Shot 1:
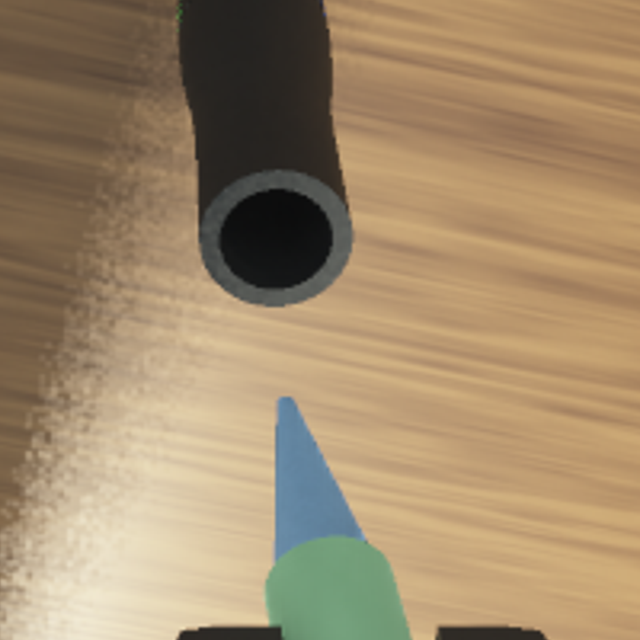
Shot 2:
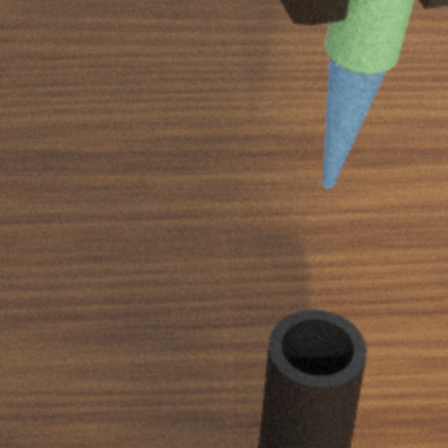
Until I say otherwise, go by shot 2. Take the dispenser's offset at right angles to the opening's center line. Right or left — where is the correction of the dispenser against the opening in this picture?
Right
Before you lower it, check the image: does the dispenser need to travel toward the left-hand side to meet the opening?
No
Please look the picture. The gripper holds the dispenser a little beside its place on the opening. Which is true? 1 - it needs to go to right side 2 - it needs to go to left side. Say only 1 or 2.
1
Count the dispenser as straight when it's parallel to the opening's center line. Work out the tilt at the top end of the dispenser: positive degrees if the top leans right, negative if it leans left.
+5.0°
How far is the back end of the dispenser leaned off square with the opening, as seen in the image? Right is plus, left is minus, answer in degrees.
5.0°
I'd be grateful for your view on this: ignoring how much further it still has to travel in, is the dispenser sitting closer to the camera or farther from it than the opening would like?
farther
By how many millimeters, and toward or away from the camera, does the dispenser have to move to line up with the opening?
1 mm toward the camera.
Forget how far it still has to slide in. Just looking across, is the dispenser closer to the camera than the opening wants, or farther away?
farther away
